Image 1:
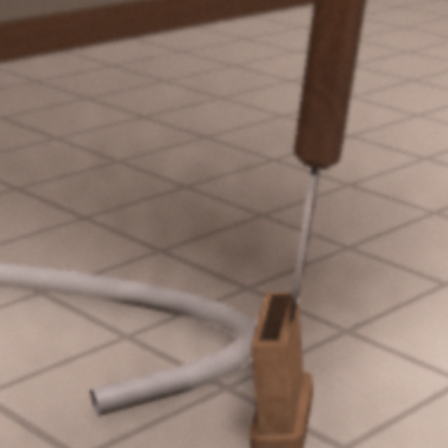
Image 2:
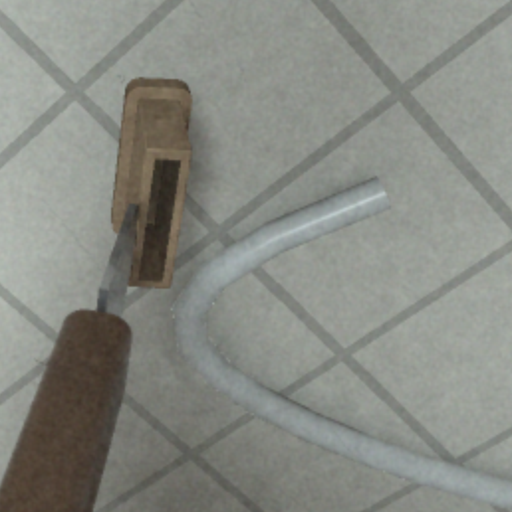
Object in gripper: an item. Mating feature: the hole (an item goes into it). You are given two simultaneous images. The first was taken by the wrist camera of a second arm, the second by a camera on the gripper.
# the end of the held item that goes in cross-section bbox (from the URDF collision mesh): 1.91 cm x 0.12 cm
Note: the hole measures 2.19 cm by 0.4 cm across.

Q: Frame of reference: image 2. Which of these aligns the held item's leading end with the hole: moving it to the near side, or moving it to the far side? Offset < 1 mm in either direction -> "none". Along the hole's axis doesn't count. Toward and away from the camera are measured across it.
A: near side
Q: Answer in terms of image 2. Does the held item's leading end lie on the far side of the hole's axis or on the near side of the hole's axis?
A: far side
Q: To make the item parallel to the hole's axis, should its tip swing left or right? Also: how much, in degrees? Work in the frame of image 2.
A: 10.7° left
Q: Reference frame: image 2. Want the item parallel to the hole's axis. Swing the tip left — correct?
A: yes
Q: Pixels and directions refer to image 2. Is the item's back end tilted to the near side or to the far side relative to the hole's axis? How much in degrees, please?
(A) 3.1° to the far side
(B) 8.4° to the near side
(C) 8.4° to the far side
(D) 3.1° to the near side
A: D
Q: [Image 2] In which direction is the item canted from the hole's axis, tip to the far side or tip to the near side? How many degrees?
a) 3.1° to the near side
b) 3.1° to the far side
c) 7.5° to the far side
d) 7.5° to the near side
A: b
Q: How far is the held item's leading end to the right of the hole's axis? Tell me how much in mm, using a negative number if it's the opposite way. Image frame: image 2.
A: -4.2
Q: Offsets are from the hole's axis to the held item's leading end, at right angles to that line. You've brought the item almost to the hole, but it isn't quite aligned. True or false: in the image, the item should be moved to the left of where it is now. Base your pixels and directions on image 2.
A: False
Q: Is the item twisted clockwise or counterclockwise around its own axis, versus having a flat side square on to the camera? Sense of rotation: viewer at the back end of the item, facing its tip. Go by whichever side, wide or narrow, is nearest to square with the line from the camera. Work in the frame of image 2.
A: counterclockwise
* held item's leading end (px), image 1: [294, 310]
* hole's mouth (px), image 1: [275, 316]
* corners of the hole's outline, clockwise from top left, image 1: [271, 294], [290, 294], [278, 340], [258, 340]
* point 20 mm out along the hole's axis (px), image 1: [268, 227]
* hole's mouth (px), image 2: [158, 222]
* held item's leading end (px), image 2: [133, 235]
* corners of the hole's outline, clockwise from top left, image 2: [154, 158], [181, 160], [162, 281], [138, 280]
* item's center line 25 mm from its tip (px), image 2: [107, 315]
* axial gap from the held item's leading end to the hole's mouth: 0.3 mm
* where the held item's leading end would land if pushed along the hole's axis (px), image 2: [133, 235]
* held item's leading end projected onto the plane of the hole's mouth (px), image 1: [294, 311]
